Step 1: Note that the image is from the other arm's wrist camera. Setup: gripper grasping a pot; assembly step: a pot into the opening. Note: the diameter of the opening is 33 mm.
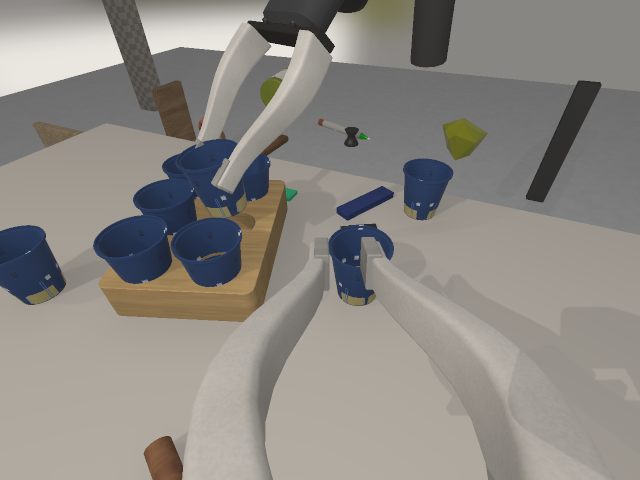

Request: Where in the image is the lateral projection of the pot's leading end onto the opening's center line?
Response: (231, 209)
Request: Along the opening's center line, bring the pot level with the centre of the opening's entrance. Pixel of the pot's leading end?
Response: (231, 221)
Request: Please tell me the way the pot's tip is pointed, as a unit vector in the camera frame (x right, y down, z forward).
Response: [0.12, 0.73, 0.67]
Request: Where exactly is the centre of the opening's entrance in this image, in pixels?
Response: (235, 224)
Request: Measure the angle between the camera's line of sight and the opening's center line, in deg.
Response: 54°
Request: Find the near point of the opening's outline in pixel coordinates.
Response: (238, 236)
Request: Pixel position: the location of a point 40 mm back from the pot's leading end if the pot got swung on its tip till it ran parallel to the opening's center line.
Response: (217, 161)
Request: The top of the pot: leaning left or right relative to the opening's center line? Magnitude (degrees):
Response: Left, 7°
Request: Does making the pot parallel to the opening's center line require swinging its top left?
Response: No
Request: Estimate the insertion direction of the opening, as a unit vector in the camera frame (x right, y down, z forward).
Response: [0.01, 0.76, 0.65]
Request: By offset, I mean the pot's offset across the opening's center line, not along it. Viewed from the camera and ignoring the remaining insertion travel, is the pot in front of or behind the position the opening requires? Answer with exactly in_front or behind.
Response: behind
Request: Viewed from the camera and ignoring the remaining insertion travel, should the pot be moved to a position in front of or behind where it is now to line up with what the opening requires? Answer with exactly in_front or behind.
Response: in_front
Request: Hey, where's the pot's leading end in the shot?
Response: (228, 206)
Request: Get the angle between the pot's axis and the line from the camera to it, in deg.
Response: 57°
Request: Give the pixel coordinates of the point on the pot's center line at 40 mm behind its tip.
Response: (210, 162)
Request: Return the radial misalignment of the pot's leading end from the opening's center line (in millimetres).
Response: 5.5 mm
